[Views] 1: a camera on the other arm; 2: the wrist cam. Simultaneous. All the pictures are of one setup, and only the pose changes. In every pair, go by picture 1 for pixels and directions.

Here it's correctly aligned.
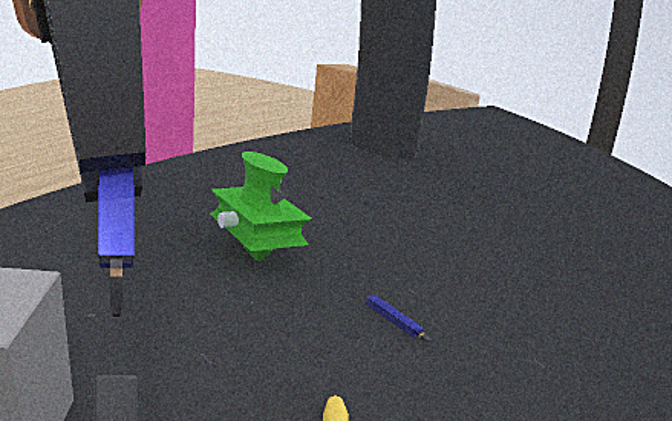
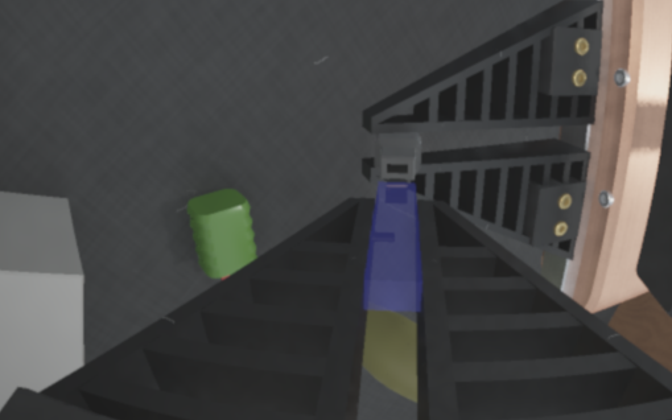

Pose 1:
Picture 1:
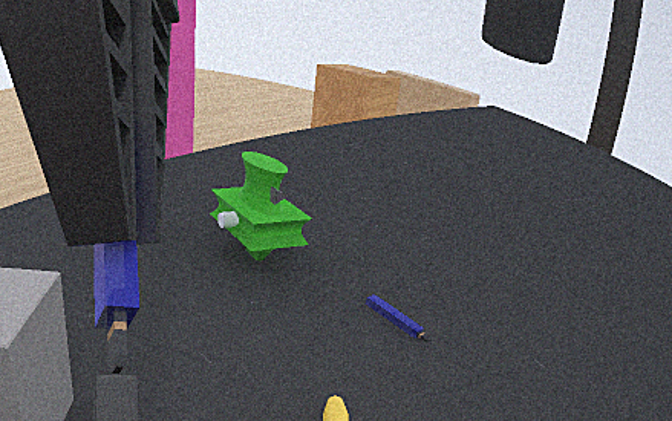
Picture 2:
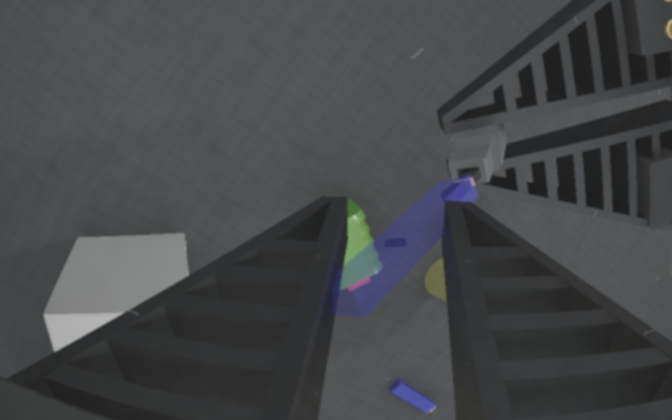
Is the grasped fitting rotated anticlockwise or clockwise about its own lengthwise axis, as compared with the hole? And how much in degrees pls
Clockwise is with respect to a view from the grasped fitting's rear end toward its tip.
13° anticlockwise
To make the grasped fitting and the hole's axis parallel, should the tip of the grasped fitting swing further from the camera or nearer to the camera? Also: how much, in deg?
17° further
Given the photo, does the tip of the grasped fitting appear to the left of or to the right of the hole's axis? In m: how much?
0.0002 m right
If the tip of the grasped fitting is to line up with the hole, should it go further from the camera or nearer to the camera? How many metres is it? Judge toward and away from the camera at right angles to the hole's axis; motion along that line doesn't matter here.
0.0012 m further
